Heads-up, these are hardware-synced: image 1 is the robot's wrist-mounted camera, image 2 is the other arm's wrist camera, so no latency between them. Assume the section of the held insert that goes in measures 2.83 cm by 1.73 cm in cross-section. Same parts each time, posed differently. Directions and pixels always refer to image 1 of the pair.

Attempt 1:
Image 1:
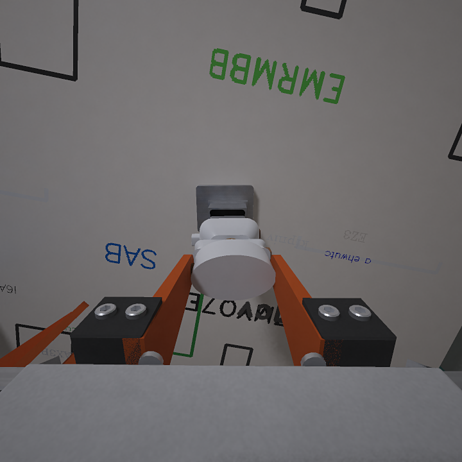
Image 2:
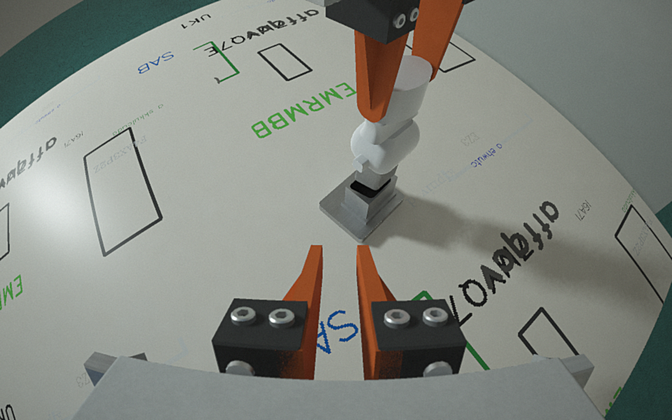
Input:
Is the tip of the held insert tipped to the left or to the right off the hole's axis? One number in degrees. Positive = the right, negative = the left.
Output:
-3
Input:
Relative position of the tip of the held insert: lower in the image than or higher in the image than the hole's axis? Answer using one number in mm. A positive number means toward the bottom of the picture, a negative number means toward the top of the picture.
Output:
2.3
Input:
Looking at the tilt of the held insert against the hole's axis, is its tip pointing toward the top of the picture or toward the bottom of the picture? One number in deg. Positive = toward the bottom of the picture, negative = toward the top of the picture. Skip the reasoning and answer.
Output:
-1
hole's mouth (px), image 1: [227, 220]
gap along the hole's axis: 10.0 mm

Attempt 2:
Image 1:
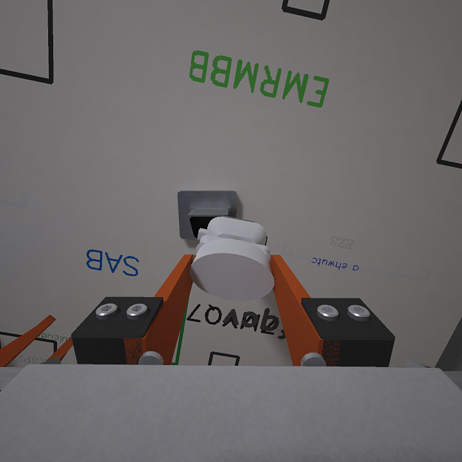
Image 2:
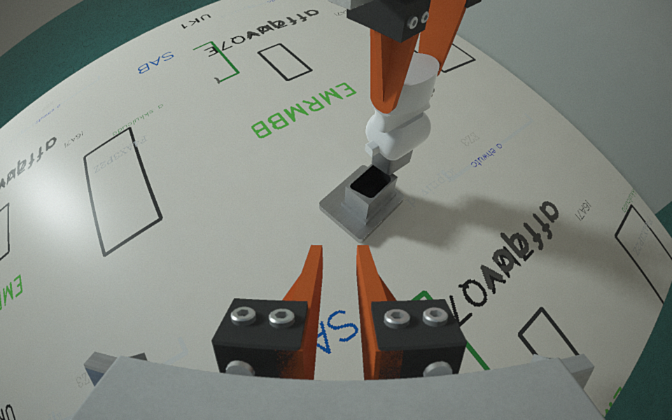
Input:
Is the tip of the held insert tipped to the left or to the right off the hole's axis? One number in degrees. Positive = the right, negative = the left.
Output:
2
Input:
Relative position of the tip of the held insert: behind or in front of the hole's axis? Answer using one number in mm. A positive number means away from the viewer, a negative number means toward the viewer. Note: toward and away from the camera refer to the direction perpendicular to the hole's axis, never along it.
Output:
-3.7
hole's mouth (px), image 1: [208, 227]
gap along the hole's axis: 2.2 mm

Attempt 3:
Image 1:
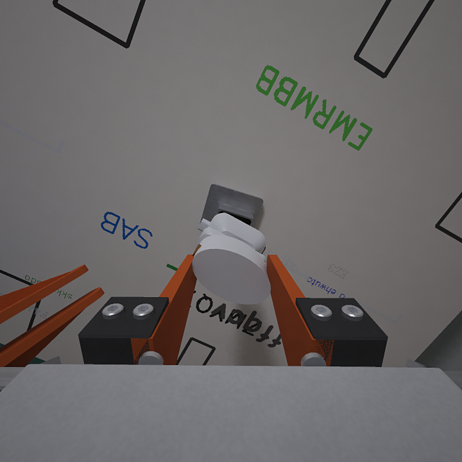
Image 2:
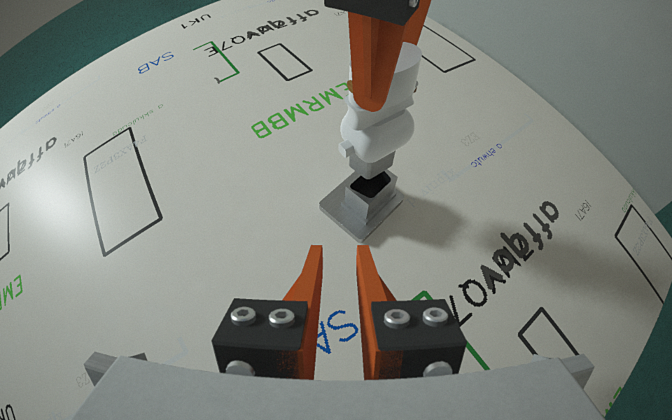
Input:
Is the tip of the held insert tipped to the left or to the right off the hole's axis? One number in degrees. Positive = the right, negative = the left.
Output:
1
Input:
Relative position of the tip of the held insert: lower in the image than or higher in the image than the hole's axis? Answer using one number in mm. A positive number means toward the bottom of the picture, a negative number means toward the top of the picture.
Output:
-1.9
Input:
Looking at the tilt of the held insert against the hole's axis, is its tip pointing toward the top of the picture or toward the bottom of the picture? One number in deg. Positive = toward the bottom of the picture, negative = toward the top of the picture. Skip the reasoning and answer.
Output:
0
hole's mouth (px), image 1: [232, 225]
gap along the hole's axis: 18.0 mm

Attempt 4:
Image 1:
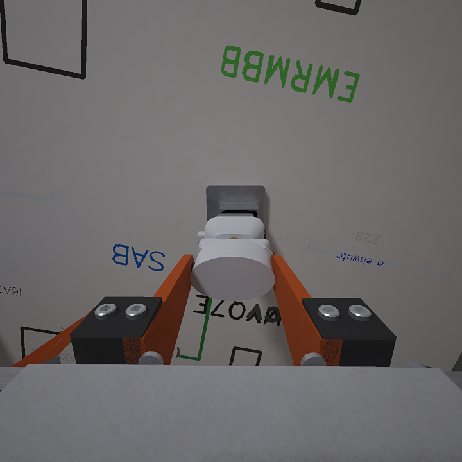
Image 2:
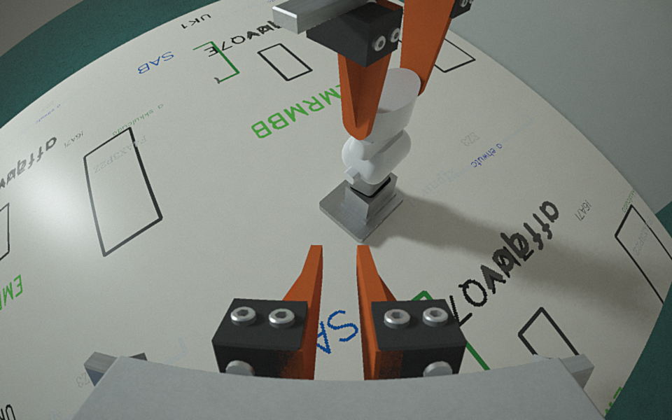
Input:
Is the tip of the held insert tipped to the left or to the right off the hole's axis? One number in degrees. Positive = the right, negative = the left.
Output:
2
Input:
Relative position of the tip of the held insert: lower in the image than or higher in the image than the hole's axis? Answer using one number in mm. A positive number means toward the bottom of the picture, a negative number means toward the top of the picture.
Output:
0.0
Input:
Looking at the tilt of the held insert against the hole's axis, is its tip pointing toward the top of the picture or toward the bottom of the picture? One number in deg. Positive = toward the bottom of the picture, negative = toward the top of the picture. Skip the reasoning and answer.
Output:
-3
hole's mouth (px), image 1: [239, 221]
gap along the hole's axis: 5.2 mm

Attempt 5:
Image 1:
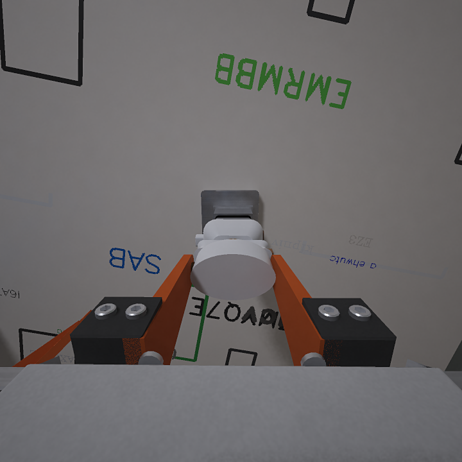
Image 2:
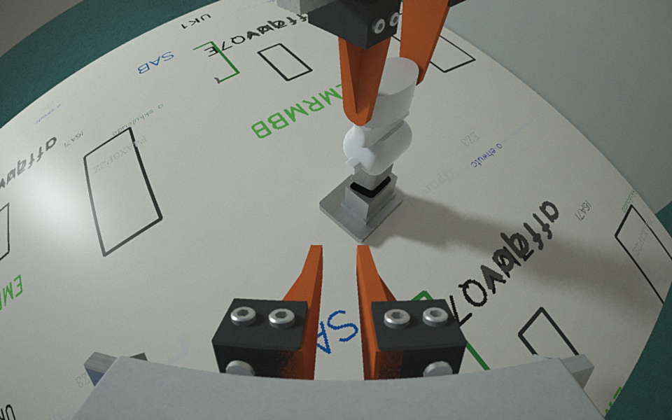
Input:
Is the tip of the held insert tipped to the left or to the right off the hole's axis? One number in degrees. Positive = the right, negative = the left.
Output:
0
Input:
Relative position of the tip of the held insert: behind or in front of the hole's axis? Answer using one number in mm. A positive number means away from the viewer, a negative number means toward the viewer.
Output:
-0.6
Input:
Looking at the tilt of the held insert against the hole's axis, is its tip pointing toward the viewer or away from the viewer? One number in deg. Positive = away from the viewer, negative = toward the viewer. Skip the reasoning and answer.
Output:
0
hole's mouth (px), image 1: [233, 226]
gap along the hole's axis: 7.6 mm

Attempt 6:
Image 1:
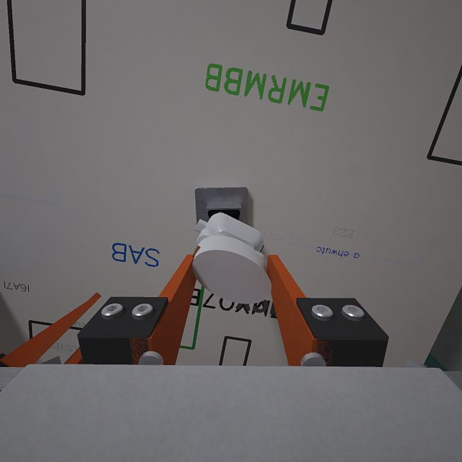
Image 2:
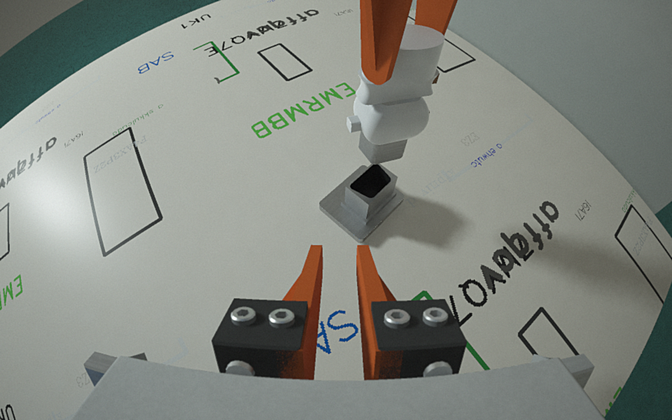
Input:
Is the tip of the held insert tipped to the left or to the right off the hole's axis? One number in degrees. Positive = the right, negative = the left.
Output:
-1
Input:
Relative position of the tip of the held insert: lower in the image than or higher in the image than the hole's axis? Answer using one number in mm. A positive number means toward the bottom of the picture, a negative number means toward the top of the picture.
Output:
0.0
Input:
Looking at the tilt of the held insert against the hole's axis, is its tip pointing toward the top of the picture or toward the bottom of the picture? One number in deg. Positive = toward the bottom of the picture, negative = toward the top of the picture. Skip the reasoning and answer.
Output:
0
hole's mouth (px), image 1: [224, 219]
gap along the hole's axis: 28.0 mm
